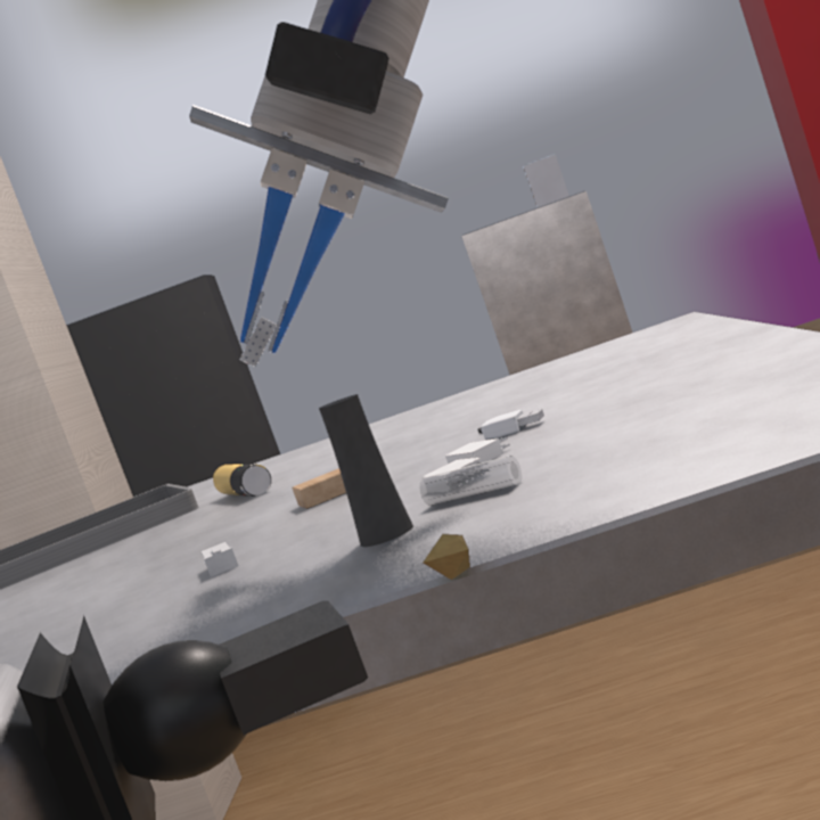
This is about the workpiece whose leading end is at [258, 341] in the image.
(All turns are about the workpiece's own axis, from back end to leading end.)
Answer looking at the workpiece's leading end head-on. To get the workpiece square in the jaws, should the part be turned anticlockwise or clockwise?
anticlockwise

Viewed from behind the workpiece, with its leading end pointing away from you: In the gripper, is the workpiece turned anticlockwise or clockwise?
anticlockwise

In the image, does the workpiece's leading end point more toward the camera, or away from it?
toward

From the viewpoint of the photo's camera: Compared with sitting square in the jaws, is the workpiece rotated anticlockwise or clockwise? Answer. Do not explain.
clockwise

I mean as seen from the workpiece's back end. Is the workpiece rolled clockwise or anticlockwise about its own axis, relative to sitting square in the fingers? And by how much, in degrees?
anticlockwise, 8°
